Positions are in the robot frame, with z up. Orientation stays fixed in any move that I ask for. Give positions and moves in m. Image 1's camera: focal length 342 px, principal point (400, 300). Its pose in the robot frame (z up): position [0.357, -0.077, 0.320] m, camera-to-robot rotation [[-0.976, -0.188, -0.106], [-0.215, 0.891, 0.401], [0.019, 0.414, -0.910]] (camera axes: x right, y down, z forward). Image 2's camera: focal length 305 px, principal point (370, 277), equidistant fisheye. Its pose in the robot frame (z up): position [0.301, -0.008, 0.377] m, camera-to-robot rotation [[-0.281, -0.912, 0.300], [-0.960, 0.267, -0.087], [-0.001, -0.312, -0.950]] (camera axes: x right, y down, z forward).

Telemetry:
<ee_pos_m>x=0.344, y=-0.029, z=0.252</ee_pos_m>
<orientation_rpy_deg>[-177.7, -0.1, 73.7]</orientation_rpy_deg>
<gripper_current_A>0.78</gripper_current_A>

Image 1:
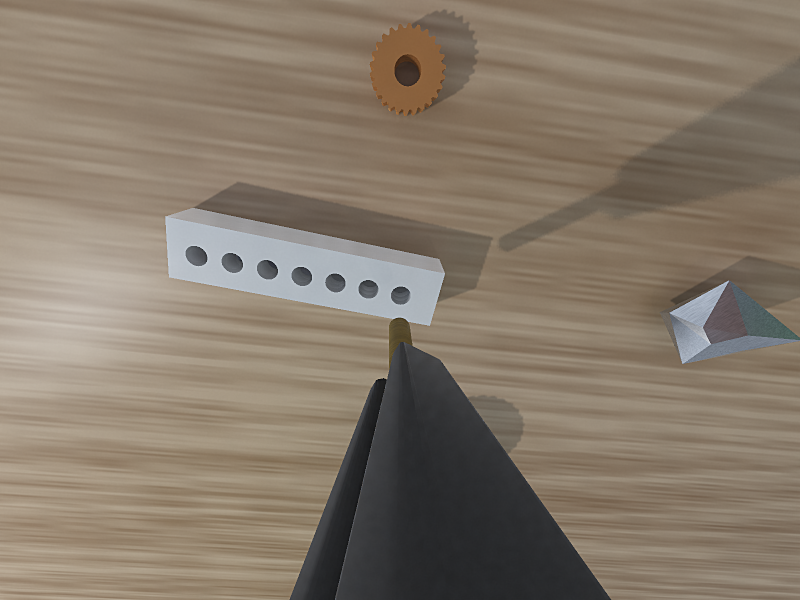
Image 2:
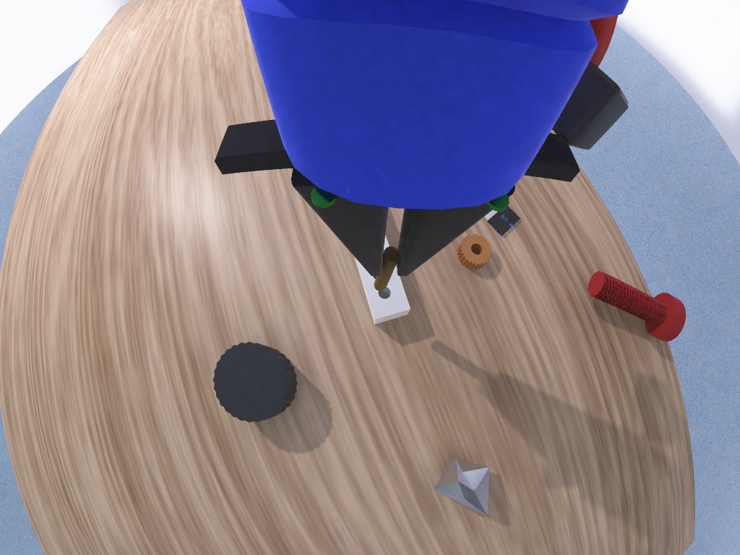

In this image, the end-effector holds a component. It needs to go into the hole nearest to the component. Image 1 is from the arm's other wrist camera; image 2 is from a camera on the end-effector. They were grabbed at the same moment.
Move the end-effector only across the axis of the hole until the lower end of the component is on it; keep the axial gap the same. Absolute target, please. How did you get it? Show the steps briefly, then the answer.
Now at x=0.344, y=-0.029, z=0.252
Move by x=0.000, y=-0.003, z=0.000
x: 0.344 + 0.000 = 0.344
y: -0.029 - 0.003 = -0.032
z: 0.252 + 0.000 = 0.252
Answer: x=0.344, y=-0.032, z=0.252
